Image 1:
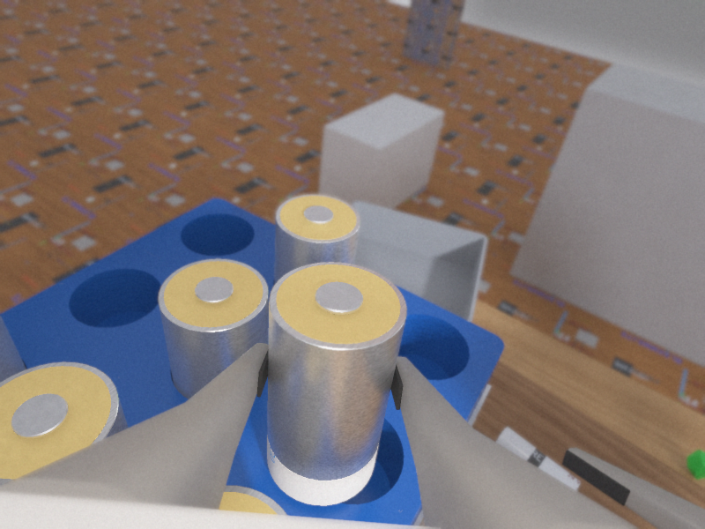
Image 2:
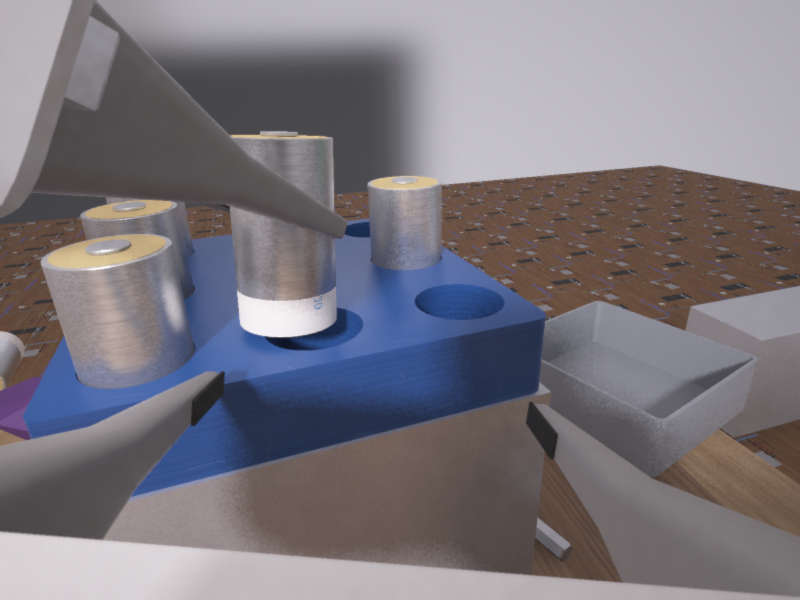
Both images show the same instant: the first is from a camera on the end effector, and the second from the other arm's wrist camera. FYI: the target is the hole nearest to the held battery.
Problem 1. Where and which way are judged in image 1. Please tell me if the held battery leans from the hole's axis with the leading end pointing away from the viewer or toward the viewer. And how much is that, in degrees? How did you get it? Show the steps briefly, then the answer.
If it were straight, the held battery would be seen about 30° from end-on
It's seen about 35° from end-on
Its tail end leans 35 - 30 = 5° away from the viewer, so its leading end points toward the viewer
Answer: toward, 5°
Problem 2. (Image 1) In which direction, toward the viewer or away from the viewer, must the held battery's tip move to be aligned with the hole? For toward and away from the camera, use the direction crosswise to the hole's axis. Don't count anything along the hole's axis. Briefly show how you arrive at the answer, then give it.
Image 1: leading end at (321, 454), hole at (351, 450)
Image 2: leading end at (289, 319), hole at (314, 326)
Let g be the gap along the axis, d the offset away from image 1's camera, and s the offset to the right in image 1
s ≈ -8.9 mm
In image 1 it looks -3.1 mm out along the axis: 0.51 g + 0.86 d + 0.05 s = -3.1
In image 2 it looks 3.6 mm out along the axis: 0.9 g + 0.24 d - 0.36 s = 3.6
Solving: g = 1.5 mm, d = -4.0 mm
Answer: away
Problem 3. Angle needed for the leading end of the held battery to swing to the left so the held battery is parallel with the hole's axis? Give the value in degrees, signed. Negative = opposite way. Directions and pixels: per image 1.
1
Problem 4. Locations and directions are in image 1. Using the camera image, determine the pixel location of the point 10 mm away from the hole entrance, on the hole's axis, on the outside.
(354, 433)
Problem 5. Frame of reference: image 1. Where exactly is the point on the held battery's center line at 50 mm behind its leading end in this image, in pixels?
(335, 334)
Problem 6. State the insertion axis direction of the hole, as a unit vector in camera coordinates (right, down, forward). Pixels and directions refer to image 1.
[-0.11, 0.77, 0.63]
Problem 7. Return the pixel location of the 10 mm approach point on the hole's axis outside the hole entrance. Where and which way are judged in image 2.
(311, 300)
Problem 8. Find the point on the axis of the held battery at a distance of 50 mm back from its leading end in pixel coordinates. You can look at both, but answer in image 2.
(281, 172)
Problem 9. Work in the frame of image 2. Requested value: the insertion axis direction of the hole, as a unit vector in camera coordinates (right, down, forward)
[0.03, 0.92, 0.40]
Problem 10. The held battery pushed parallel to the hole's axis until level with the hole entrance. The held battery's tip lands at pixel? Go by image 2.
(289, 323)
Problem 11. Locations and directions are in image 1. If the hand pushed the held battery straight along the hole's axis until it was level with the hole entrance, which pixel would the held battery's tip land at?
(320, 456)
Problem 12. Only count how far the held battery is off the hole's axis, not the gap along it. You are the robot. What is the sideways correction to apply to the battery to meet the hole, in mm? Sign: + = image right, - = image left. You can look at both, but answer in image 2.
+8.2 mm
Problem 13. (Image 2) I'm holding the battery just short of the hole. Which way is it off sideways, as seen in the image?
Left.
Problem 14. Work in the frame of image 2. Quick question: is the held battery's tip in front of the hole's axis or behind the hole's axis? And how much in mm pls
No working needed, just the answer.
behind, 5.4 mm
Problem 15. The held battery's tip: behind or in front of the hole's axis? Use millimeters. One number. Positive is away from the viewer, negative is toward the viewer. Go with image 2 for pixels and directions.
5.4
